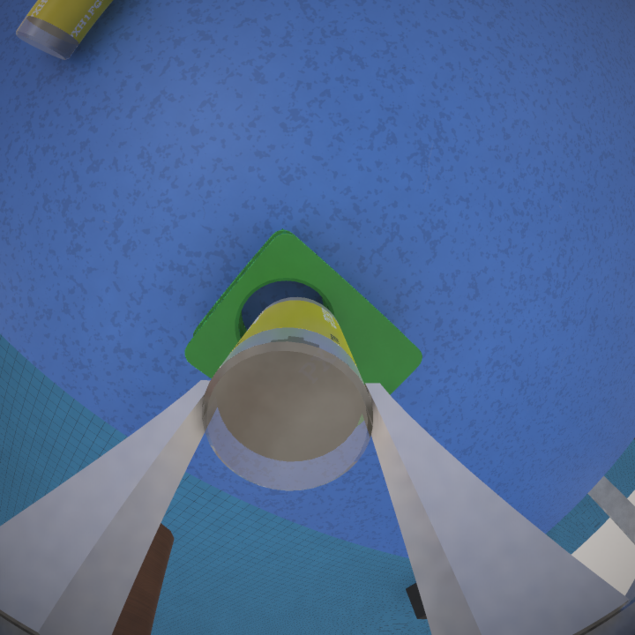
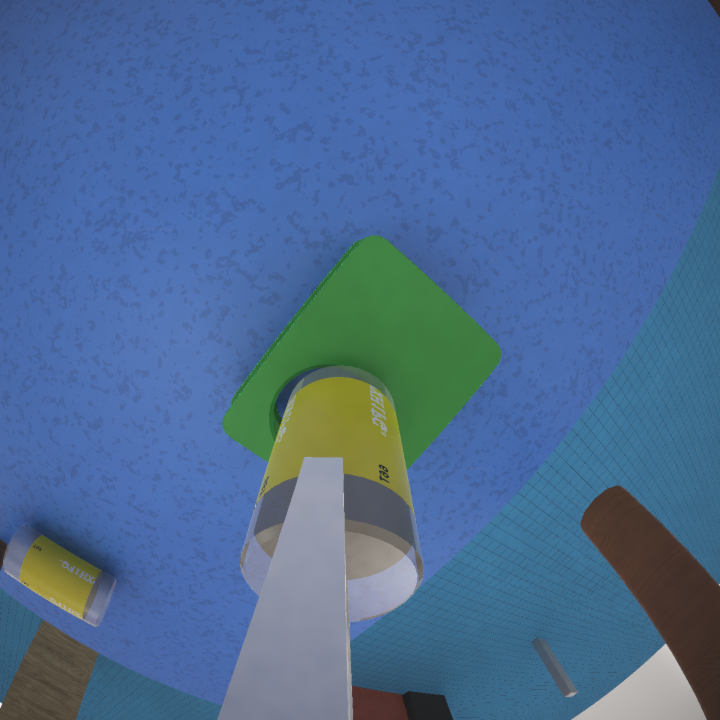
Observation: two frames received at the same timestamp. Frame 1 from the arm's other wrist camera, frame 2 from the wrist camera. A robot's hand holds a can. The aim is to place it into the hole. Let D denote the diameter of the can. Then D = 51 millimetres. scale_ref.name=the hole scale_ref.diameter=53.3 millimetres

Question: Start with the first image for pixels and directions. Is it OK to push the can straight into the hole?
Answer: Not yet. Swing the can's rear end 5.6° right and 9.4° farther from the camera, pivoting on its leading end. Shift the can 4 mm left and 8 mm closer to the camera. Then push it straight in.
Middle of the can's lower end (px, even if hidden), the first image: (296, 342)
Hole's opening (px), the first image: (285, 327)
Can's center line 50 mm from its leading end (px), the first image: (292, 373)
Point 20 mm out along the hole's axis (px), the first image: (288, 341)
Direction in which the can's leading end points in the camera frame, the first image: [-0.03, -0.19, 0.98]
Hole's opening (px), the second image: (327, 420)
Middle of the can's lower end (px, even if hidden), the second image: (341, 413)
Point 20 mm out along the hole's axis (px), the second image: (330, 438)
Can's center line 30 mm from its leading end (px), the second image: (338, 450)
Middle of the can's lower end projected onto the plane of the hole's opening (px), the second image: (340, 409)
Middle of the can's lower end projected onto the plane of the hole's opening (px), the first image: (295, 338)
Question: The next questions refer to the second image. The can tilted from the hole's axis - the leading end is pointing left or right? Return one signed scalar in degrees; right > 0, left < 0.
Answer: +9.2
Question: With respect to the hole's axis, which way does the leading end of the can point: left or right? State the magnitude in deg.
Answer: Right, 9.2°
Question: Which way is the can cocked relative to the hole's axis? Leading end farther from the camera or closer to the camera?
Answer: Closer
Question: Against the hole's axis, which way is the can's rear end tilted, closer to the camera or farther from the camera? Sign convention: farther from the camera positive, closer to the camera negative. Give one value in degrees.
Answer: +6.0
